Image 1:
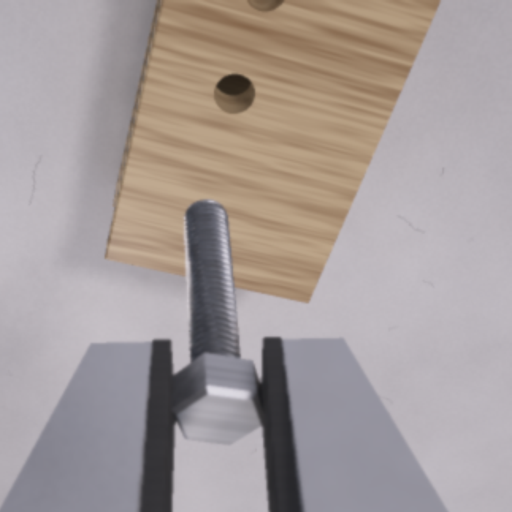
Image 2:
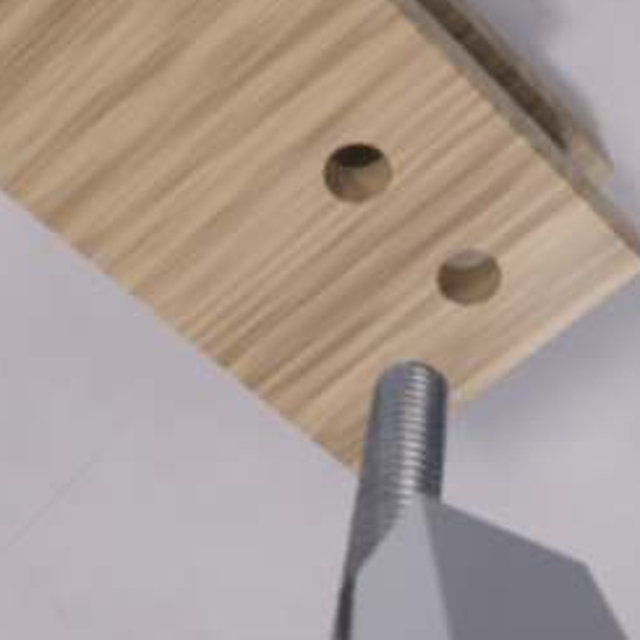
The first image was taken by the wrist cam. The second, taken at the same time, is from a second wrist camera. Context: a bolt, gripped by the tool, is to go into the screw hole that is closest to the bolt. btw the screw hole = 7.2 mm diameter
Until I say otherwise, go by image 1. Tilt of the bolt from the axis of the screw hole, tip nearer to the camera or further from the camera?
nearer
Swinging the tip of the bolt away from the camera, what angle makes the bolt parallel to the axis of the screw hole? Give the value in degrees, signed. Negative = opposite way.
7
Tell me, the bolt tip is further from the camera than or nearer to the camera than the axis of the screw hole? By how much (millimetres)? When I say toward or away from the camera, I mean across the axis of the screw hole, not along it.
1.1 mm nearer
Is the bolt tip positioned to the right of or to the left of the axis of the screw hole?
left
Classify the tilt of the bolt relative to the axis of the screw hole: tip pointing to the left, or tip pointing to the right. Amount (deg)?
2° left
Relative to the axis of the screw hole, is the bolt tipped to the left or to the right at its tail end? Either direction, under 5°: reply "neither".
neither
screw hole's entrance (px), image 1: [234, 94]
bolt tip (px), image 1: [205, 215]
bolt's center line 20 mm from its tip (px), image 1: [212, 321]
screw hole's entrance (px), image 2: [357, 173]
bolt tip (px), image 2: [412, 390]
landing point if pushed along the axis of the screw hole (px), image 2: [390, 140]
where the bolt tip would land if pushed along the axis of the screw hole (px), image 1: [205, 89]
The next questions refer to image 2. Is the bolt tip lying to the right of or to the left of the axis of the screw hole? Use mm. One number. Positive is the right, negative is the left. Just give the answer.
3.6
